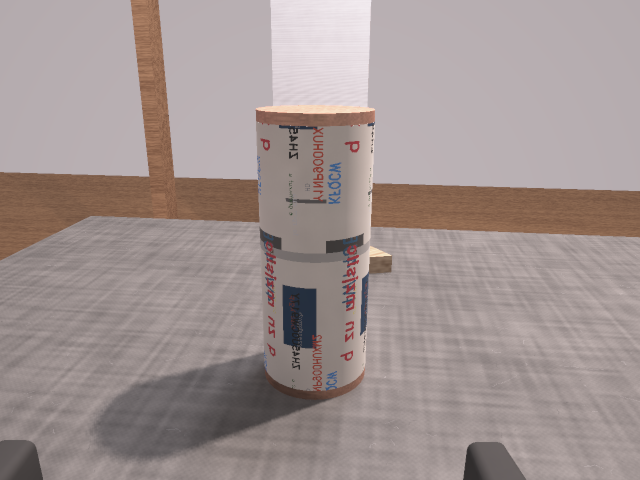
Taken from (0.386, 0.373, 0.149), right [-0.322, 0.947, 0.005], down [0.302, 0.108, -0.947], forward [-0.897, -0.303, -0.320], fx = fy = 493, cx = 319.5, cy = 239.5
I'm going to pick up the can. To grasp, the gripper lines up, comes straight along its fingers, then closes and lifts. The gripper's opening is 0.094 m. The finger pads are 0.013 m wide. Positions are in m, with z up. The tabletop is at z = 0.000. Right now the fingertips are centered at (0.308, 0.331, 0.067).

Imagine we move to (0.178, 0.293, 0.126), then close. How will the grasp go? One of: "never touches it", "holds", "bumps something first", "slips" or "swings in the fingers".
holds

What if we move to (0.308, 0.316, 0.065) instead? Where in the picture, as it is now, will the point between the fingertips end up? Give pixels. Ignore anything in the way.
(195, 457)

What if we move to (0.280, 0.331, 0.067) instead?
(298, 391)
